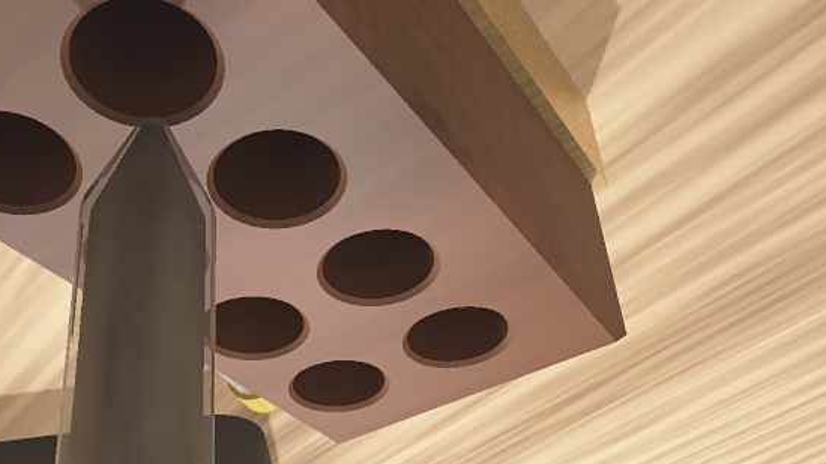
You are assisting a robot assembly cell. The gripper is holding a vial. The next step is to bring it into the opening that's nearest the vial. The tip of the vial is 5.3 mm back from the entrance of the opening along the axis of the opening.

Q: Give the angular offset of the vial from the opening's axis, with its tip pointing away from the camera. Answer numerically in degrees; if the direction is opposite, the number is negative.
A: 0
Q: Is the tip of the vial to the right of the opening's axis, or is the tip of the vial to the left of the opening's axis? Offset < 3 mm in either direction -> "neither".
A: neither
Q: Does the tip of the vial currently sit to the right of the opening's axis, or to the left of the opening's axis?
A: right
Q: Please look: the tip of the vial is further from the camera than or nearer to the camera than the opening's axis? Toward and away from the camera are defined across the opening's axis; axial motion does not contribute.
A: further
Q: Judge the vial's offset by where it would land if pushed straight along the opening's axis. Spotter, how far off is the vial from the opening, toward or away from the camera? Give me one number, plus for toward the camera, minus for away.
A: -4.7 mm
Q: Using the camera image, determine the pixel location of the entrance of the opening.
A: (143, 66)
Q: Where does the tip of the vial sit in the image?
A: (153, 128)
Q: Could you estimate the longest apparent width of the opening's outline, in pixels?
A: 151
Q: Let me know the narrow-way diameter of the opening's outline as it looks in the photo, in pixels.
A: 119
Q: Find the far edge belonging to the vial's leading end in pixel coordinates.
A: (152, 140)
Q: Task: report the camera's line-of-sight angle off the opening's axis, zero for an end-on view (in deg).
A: 41
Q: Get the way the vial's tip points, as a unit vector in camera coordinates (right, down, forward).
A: [-0.02, -0.88, 0.47]
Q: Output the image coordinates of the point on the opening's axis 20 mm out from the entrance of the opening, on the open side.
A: (135, 191)
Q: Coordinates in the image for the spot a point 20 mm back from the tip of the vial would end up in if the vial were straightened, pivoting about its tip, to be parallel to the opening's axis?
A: (146, 256)
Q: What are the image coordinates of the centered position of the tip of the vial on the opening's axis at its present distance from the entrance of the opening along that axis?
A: (141, 97)
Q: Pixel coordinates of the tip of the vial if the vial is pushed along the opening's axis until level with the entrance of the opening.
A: (154, 97)
